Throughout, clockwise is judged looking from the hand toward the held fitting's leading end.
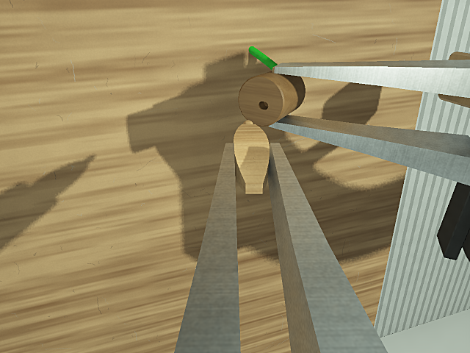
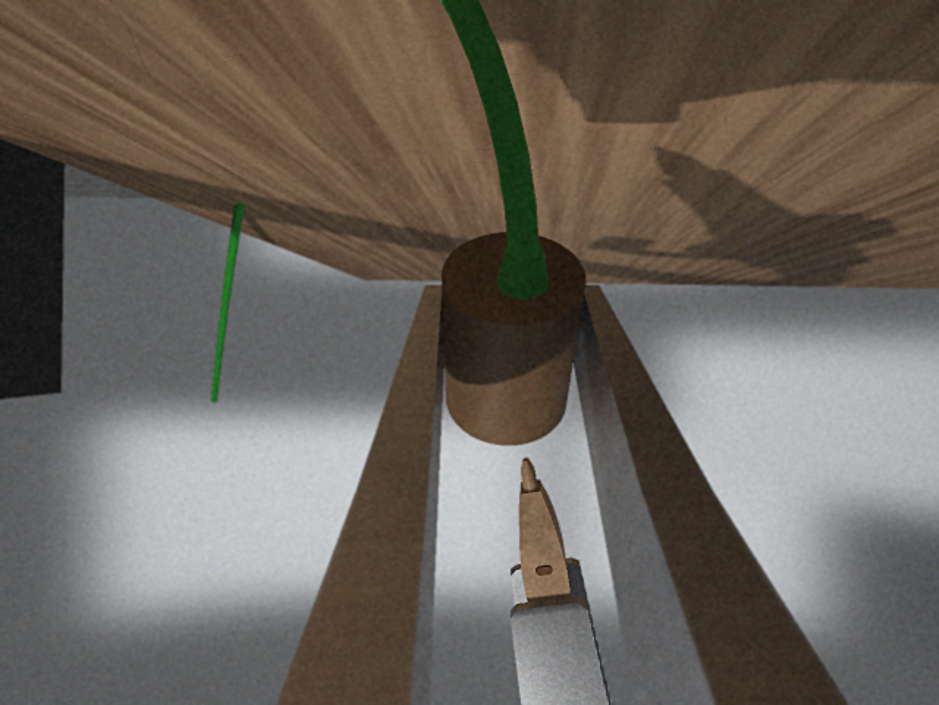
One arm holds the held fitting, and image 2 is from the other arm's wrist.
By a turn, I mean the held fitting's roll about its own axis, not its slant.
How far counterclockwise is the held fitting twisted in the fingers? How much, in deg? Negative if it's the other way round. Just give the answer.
0
